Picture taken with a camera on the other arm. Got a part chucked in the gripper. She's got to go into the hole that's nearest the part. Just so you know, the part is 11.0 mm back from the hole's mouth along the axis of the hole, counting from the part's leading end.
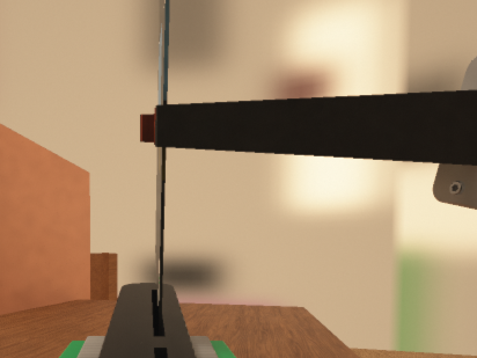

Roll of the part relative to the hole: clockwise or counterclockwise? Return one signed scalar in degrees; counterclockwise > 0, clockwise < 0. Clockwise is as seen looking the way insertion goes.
0
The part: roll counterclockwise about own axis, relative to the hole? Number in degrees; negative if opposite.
0
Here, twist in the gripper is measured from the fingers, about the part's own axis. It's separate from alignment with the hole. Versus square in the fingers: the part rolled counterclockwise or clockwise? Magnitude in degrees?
clockwise, 6°
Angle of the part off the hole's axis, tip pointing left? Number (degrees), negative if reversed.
+1
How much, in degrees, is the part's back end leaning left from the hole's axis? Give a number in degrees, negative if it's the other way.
-1
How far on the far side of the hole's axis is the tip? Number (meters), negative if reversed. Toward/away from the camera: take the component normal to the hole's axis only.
0.0000
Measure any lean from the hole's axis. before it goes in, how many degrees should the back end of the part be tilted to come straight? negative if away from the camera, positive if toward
-11°
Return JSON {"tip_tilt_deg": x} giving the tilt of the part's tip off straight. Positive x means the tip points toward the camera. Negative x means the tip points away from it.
{"tip_tilt_deg": -11}
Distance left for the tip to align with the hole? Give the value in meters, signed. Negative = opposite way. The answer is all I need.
+0.0003
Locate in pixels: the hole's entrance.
(156, 307)
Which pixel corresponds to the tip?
(157, 276)
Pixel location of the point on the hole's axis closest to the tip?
(156, 276)
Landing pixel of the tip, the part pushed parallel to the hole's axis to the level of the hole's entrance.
(157, 307)
